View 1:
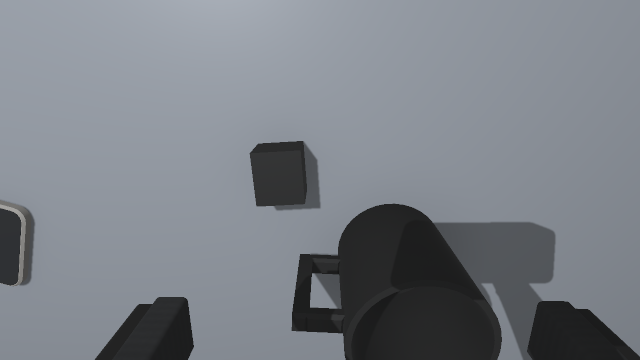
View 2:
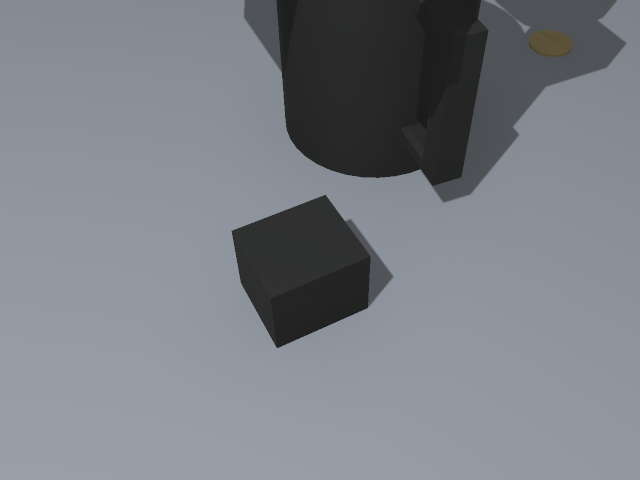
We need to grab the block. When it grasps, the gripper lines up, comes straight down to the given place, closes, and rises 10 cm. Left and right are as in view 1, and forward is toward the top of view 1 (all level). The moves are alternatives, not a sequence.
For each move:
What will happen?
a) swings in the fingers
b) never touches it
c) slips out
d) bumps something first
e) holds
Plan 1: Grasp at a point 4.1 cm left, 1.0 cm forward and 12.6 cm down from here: b
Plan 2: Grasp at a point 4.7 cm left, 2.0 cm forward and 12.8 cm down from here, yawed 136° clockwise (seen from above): b
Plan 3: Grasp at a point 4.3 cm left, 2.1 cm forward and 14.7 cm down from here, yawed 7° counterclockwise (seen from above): e
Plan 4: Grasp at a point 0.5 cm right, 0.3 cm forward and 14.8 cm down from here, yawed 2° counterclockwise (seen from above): d
